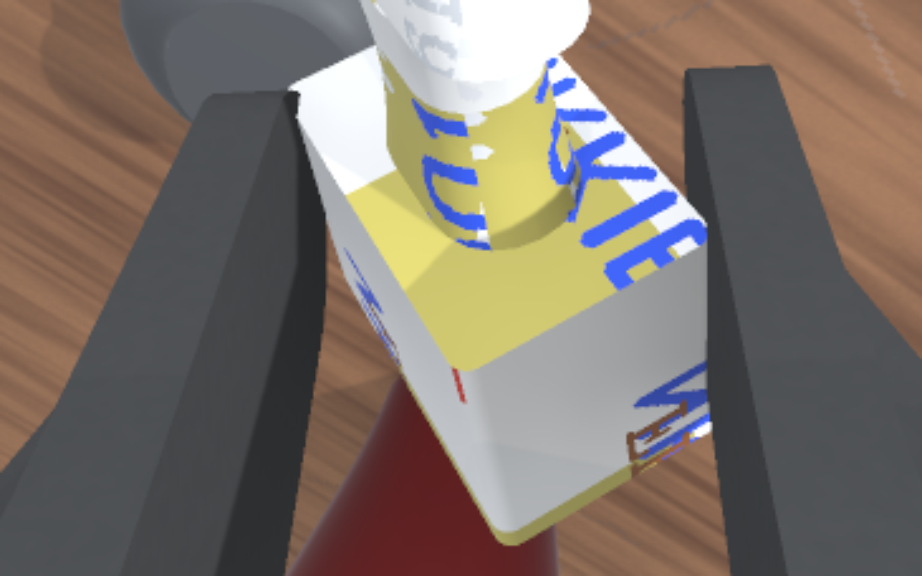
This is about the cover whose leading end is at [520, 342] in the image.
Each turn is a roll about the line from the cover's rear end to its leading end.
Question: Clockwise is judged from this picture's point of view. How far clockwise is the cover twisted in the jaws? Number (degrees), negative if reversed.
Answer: -29.1
